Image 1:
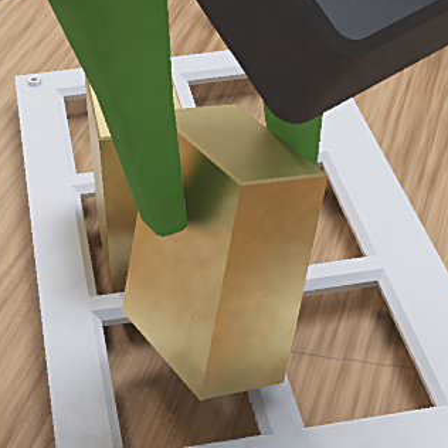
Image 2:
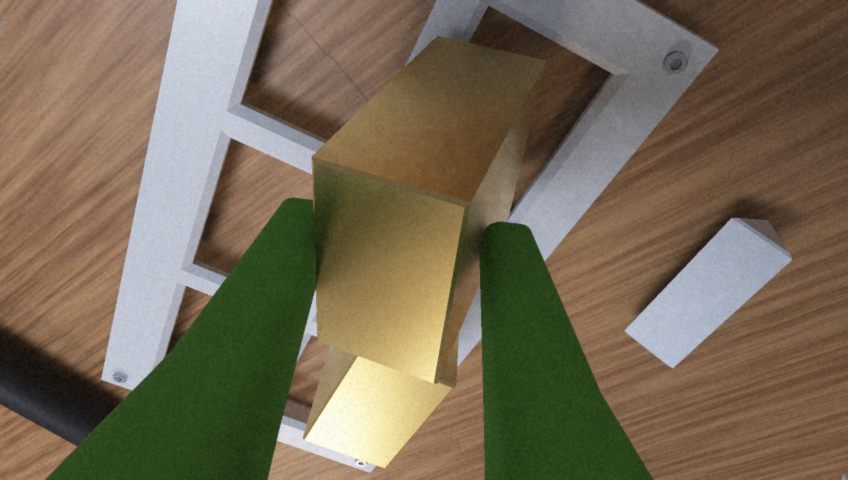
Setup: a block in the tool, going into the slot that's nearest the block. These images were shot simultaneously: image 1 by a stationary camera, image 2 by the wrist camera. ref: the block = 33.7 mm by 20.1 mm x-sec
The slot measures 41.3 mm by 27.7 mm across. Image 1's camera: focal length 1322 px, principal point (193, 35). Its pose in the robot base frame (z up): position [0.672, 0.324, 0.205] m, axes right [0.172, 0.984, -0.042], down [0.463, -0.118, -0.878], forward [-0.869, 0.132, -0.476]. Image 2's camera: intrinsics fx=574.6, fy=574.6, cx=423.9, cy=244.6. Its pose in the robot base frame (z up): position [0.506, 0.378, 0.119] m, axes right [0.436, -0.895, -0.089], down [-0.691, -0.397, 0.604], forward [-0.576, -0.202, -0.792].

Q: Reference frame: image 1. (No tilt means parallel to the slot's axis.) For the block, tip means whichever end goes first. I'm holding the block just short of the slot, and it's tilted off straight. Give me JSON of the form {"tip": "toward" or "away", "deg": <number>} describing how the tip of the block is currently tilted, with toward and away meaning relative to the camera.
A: {"tip": "toward", "deg": 9}
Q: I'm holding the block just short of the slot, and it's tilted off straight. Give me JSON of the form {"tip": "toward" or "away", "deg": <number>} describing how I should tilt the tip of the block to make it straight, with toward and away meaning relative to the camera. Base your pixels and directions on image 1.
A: {"tip": "away", "deg": 9}
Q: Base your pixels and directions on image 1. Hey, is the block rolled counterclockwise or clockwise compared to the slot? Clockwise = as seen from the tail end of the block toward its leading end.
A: Counterclockwise
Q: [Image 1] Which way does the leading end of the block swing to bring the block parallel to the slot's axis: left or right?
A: Right
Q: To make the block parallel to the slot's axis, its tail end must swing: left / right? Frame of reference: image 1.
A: Left
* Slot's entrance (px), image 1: (176, 368)
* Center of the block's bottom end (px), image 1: (200, 347)
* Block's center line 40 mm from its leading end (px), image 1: (232, 176)
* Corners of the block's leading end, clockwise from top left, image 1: (124, 313), (199, 300), (279, 383), (200, 400)
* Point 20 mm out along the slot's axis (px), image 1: (171, 294)
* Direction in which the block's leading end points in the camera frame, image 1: [-0.16, 0.93, 0.33]
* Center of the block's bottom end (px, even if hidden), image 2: (476, 131)
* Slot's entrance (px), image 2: (497, 133)
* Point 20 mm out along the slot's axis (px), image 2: (498, 183)
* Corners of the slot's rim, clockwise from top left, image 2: (488, 7), (615, 77), (503, 230), (395, 180)
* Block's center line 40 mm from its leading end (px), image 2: (401, 250)
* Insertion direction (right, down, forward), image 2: [0.09, -0.60, 0.79]
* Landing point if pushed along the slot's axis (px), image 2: (477, 118)
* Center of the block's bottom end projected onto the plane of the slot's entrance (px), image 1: (201, 367)
